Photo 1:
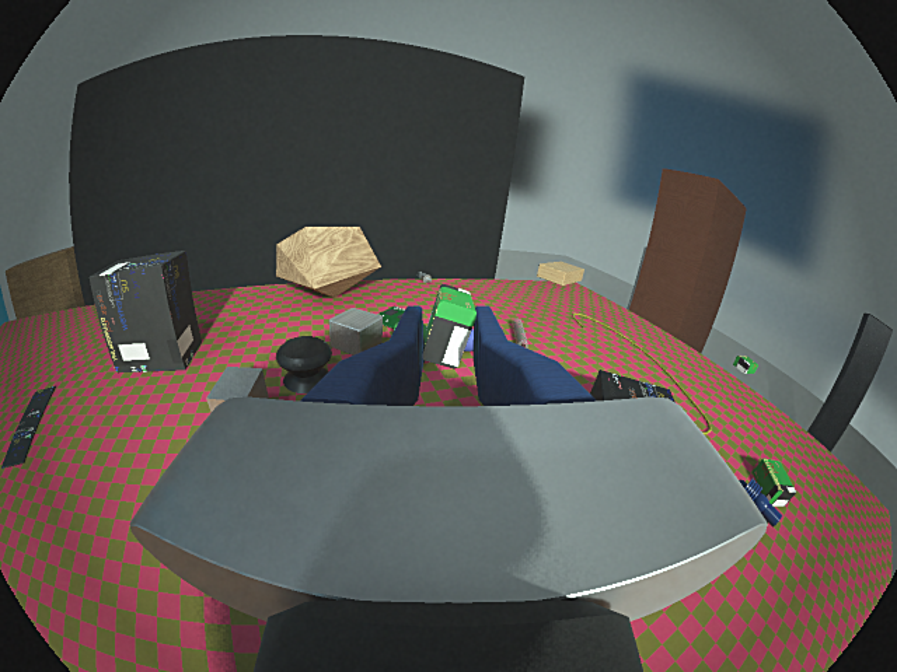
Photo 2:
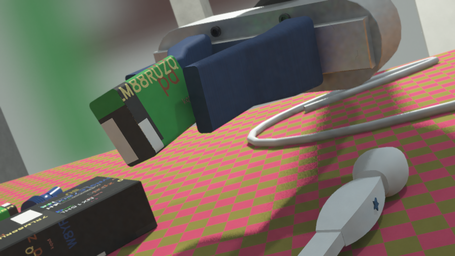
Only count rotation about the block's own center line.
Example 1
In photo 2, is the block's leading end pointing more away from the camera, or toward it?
toward
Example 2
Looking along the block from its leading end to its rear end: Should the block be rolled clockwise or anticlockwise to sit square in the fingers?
clockwise
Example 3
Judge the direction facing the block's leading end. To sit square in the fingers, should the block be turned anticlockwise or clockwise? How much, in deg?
18° clockwise
